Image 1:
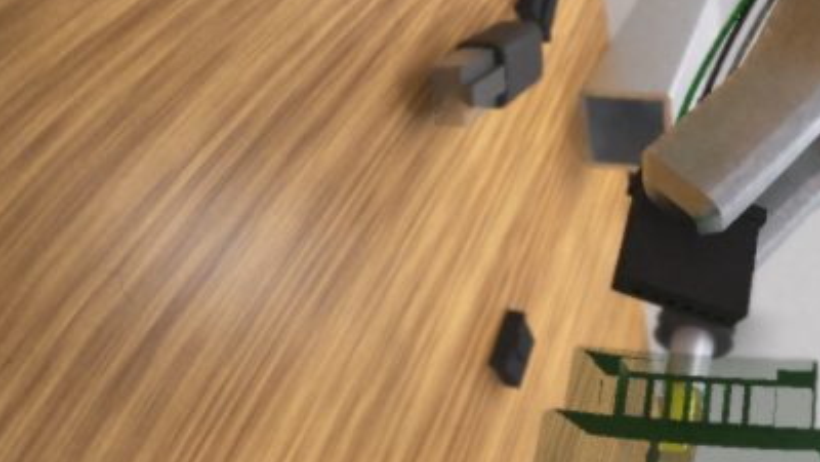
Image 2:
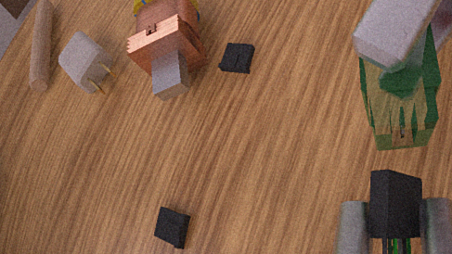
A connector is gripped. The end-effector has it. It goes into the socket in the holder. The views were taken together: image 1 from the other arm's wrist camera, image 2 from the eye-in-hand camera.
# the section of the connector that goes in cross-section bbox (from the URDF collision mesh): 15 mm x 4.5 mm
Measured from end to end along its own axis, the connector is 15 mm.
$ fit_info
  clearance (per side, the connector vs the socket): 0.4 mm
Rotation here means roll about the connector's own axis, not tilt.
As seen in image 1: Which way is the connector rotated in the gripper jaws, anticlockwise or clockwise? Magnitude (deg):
31 degrees clockwise
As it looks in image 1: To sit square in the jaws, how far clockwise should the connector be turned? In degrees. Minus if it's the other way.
-31
